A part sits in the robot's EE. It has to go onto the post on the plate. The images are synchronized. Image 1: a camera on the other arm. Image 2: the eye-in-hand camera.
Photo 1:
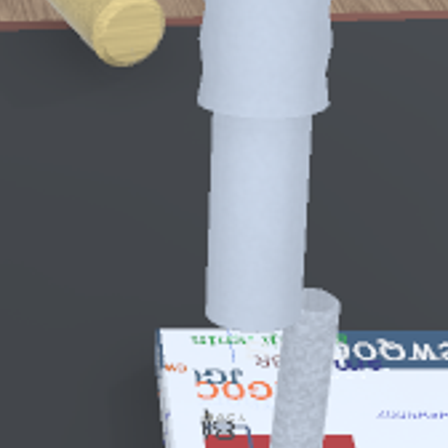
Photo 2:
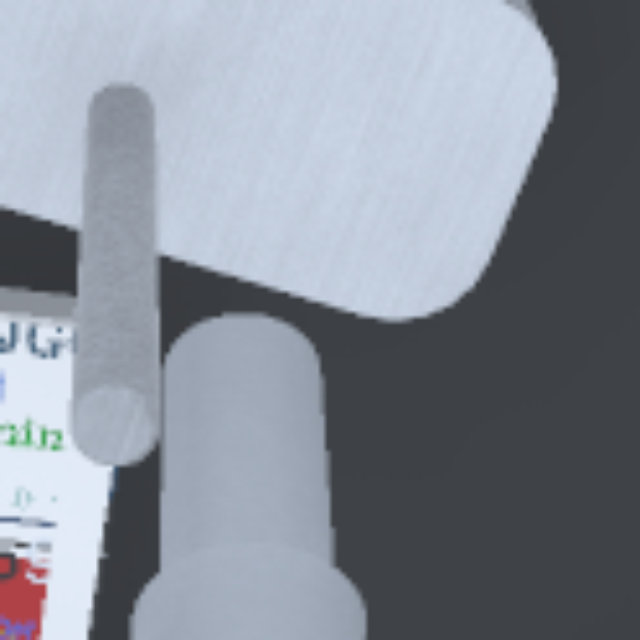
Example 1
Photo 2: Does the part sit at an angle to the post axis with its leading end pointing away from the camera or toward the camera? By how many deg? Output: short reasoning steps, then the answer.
Leading end at (241, 373)
20 mm back along its center line: (247, 580)
If it were straight, that would be at (253, 523)
The difference has a component of 61.5 px away from the camera
At about 14.48 px/mm, that's 61.5 / 14.48 = 4.2 mm
Its tail end leans asin(4.2 / 20) = 12° that way, so its leading end points toward the camera
So: Toward, 12°
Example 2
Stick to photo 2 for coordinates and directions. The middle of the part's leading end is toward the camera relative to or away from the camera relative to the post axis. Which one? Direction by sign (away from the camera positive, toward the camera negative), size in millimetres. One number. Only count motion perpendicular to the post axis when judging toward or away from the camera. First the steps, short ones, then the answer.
Photo 2: leading end at (241, 373), post at (114, 430)
Photo 1: leading end at (253, 316), post at (313, 299)
Let g be the gap along the axis, d the offset away from photo 2's camera, and s the offset to the right in photo 2
s ≈ 8.5 mm
In photo 2 it looks -3.9 mm out along the axis: 0.46 g + 0.89 d - 0.05 s = -3.9
In photo 1 it looks -2.5 mm out along the axis: 0.85 g + 0.49 d - 0.19 s = -2.5
Solving: g = 1.7 mm, d = -4.8 mm
So: -4.8
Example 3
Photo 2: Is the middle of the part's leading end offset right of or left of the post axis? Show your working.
Leading end at (241, 373), post at (114, 430)
Gap along the axis ≈ 1.7 mm
Pushed straight on, it lands at (240, 362)
Its miss has a component of 128.0 px right
Scale that way ≈ 14.99 px/mm
Offset = 128.0 / 14.99 = 8.5 mm
So: Right
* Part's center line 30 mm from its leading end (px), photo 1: (265, 45)
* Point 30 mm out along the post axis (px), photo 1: (341, 56)
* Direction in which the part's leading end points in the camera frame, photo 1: [0.00, 0.92, 0.39]
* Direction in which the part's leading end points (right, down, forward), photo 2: [0.01, -0.65, 0.76]
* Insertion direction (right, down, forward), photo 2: [-0.01, -0.47, 0.88]
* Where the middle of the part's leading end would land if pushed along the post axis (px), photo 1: (251, 329)
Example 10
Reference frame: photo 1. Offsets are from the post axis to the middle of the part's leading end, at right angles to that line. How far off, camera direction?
7.4 mm too close to the camera.
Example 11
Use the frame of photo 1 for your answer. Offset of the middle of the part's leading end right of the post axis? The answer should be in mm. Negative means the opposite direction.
-6.4
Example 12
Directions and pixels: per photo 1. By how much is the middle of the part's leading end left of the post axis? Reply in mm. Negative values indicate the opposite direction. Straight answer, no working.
6.4
